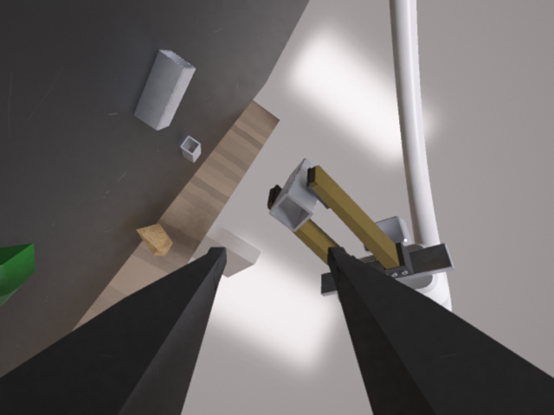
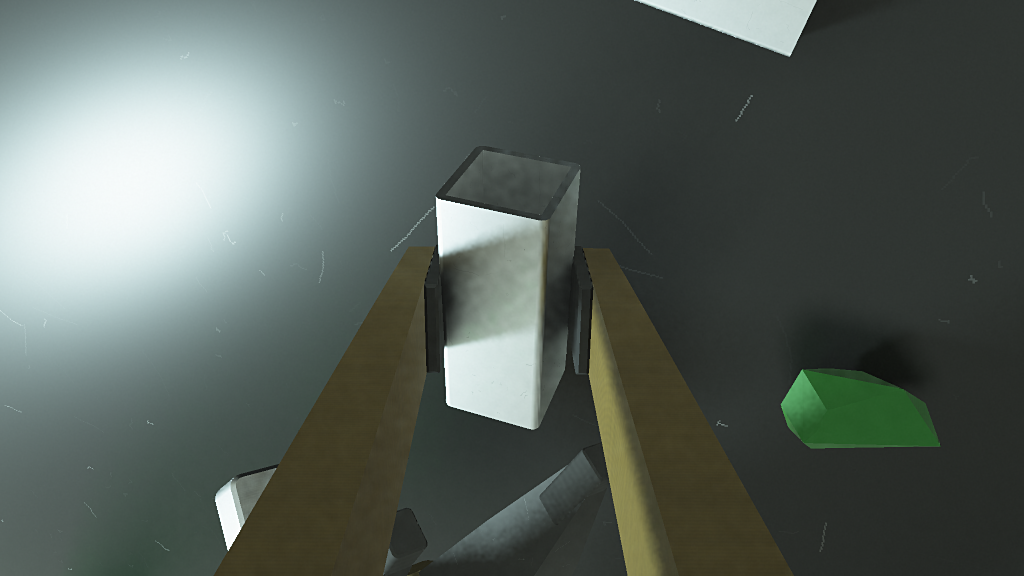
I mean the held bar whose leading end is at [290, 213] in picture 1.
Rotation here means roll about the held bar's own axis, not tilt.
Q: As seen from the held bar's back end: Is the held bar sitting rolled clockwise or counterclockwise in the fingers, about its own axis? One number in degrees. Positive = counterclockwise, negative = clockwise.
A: -20
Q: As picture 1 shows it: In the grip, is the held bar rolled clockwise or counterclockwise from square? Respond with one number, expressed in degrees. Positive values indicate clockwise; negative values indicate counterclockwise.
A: -20
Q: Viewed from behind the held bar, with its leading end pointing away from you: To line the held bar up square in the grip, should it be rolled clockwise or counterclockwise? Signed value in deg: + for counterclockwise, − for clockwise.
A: 20
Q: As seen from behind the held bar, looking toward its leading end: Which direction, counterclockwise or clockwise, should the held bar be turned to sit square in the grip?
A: counterclockwise
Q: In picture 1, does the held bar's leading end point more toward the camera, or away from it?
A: toward
